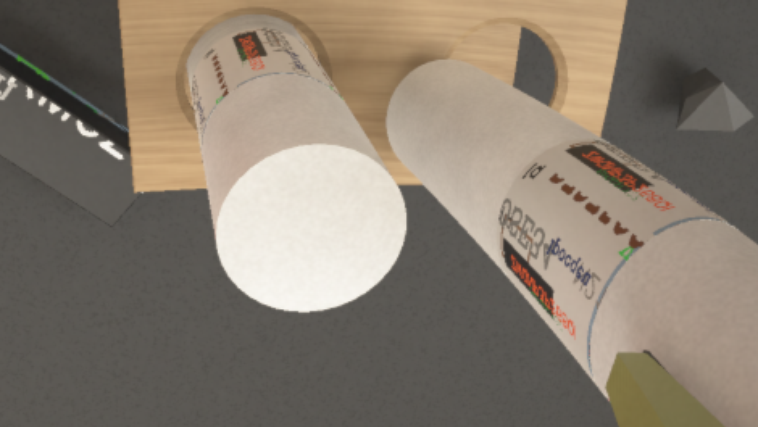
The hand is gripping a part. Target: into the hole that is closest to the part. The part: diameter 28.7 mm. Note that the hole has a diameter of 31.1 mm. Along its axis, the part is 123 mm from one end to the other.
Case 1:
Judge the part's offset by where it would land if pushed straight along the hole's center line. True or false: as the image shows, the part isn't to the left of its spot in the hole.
False

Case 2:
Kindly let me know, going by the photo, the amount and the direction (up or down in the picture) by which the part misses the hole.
Down, 7 mm

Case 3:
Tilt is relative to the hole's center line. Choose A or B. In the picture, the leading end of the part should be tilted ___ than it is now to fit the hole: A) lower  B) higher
B

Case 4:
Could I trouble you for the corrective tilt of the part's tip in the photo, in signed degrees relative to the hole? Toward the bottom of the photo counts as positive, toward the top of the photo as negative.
-7.2°
